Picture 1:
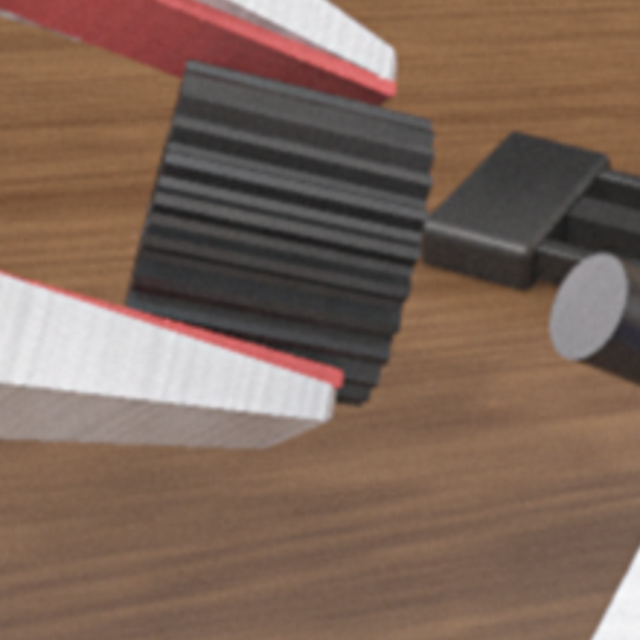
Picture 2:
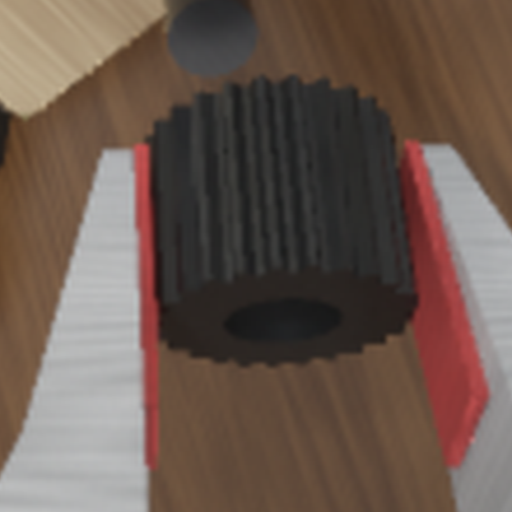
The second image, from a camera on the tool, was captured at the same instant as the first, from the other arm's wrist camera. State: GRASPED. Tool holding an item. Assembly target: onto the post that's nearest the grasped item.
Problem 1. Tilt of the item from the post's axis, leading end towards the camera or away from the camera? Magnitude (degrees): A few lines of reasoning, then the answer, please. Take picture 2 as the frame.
Leading end at [267, 144]
20 mm back along its center line: [280, 295]
If it were straight, that would be at [288, 252]
The difference has a component of 51.8 px away from the camera
At about 6.62 px/mm, that's 51.8 / 6.62 = 7.8 mm
Its rear end leans asin(7.8 / 20) = 23° that way, so its leading end points towards the camera
So: Towards, 23°
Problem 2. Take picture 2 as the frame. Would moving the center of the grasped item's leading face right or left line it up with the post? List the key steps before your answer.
Leading end at [267, 144], post at [212, 37]
Gap along the axis ≈ 26.8 mm
Pushed straight on, it lands at [245, 32]
Its miss has a component of 33.5 px right
Scale that way ≈ 7.22 px/mm
Offset = 33.5 / 7.22 = 4.6 mm
So: Left
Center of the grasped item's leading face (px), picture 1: [392, 261]
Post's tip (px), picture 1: [587, 306]
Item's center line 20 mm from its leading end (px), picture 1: [185, 216]
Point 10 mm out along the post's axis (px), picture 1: [520, 277]
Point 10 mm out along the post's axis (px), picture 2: [218, 76]
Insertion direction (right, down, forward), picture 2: [-0.01, -0.64, 0.77]
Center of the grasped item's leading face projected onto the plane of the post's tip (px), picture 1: [588, 342]
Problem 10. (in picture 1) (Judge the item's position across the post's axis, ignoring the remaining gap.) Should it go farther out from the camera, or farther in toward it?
Farther out from the camera, 2.8 mm.
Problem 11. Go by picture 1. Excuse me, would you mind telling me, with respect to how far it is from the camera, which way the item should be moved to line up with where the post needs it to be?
Farther from the camera
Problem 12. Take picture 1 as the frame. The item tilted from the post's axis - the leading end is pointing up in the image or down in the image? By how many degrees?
Up, 11°
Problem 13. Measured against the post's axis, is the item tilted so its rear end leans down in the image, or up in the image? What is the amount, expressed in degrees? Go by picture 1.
Down, 11°
